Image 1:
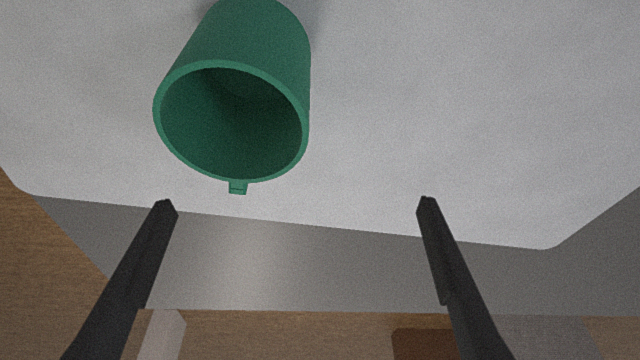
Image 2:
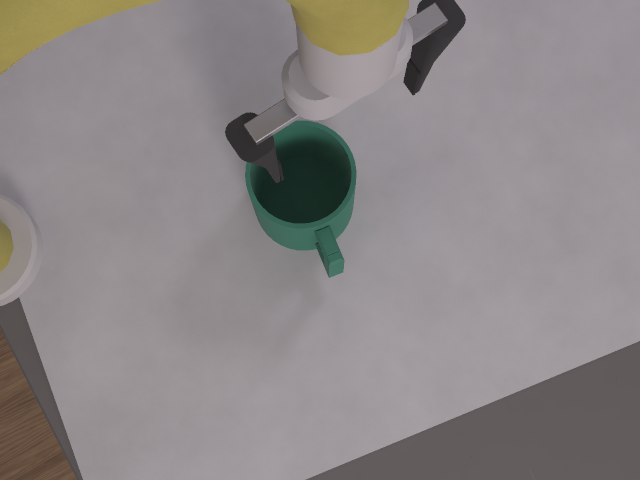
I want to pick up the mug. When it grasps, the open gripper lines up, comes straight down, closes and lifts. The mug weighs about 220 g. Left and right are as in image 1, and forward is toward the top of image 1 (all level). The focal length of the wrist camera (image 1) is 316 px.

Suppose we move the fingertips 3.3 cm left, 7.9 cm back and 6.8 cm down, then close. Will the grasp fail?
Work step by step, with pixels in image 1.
Open fingertips: [194, 201] and [330, 199]
Their height above the table: 6.9 cm
Way in: clear.
Between the pads: nothing. They close 0.9 cm to the side of it.
Answer: Yes
